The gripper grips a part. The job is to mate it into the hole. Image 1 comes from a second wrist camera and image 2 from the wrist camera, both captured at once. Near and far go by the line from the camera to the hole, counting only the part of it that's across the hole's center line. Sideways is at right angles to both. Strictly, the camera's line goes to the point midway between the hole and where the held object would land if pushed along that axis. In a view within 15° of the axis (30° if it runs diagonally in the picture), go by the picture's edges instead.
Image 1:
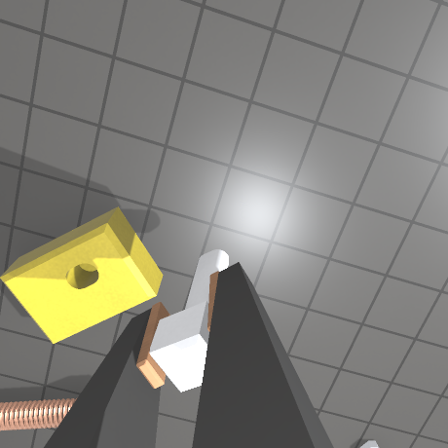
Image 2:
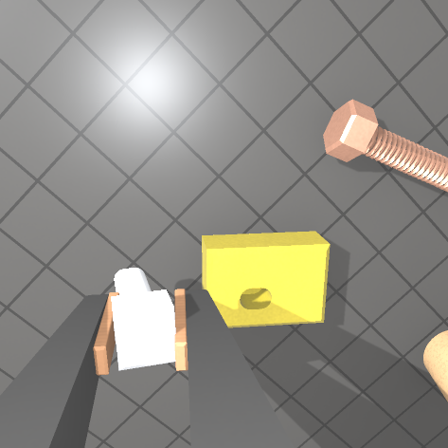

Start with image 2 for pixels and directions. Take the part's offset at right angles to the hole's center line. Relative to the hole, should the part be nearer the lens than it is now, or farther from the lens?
Farther
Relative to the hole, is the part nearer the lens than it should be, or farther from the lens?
Nearer
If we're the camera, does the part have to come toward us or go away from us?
away from us
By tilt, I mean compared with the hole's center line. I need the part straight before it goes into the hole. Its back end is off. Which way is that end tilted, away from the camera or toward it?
Toward the camera.
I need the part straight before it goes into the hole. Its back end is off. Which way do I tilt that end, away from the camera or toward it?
Away from the camera.
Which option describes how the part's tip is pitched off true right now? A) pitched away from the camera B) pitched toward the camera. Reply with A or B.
A
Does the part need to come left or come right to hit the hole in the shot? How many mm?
Right, 29.3 mm
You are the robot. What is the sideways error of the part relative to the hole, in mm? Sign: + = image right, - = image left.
-29.3 mm
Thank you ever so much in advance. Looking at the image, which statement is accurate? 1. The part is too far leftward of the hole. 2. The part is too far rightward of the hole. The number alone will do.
1
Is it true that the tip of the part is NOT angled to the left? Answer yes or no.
no
